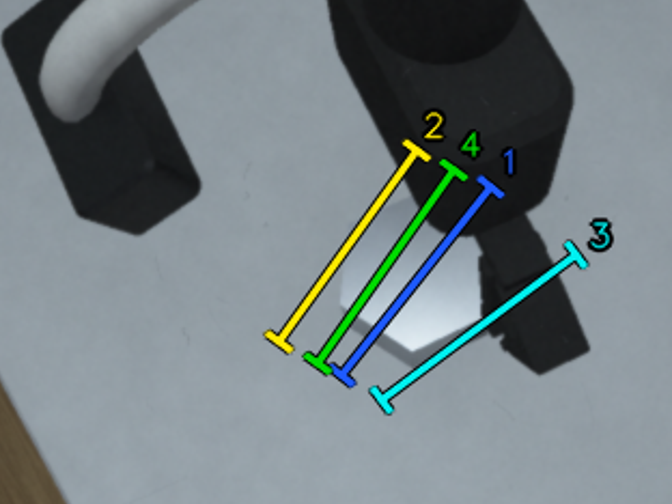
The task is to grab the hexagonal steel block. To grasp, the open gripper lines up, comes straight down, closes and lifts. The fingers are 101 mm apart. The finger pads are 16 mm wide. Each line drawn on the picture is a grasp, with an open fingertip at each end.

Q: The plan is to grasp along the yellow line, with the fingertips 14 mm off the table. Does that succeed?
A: No.
